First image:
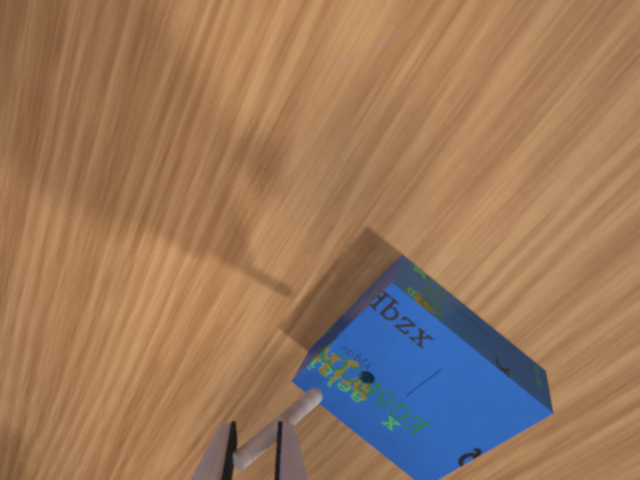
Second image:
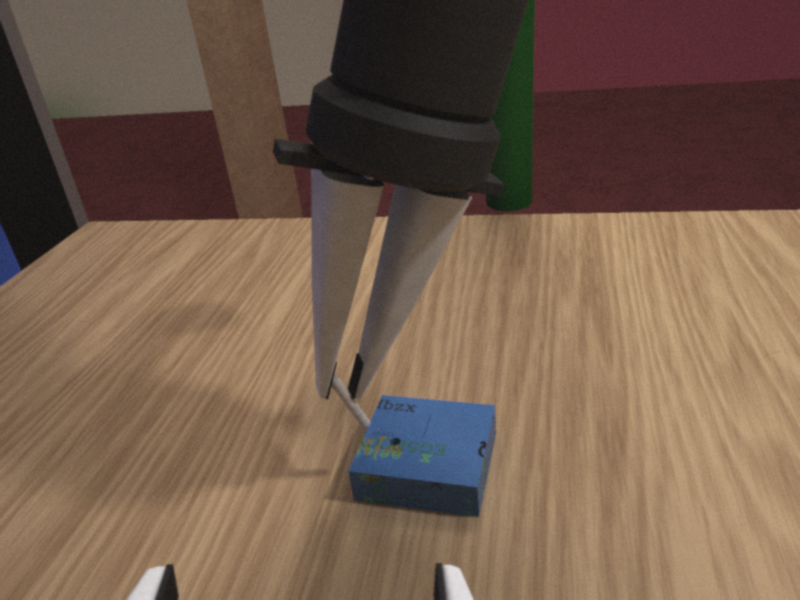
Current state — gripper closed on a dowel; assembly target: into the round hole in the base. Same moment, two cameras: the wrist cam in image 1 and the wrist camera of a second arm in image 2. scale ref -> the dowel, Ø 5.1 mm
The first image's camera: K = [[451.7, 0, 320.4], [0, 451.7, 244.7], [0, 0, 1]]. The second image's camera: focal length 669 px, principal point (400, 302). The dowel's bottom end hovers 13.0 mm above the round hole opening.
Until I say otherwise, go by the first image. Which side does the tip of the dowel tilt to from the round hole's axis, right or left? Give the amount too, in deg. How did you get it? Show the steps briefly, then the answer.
Tip at (319, 391)
30 mm back along its center line: (250, 451)
If it were straight, that would be at (283, 471)
The difference has a component of 39.5 px left
At about 3.77 px/mm, that's 39.5 / 3.77 = 10.5 mm
Its back end leans asin(10.5 / 30) = 20° that way, so its tip points right
Answer: Right, 20°
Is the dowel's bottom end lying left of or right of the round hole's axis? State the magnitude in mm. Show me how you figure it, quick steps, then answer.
Tip at (319, 391), round hole at (366, 377)
Gap along the axis ≈ 13.0 mm
Pushed straight in, it lands at (331, 365)
Its miss has a component of 36.8 px left
Scale that way ≈ 2.99 px/mm
Offset = 36.8 / 2.99 = 12.3 mm
Answer: Left, 12.3 mm
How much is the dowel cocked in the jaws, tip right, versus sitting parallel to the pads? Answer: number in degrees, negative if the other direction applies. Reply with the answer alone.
41
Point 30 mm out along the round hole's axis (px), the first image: (342, 448)
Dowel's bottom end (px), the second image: (367, 426)
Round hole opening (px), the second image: (394, 441)
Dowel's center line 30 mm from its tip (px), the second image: (337, 385)
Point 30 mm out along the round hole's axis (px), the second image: (388, 394)
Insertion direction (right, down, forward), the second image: [0.10, 0.86, 0.51]
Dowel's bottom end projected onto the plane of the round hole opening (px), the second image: (370, 446)
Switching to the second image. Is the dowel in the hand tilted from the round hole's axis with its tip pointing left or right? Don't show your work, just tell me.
Right
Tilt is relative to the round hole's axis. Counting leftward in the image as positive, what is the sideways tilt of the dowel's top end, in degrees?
21°
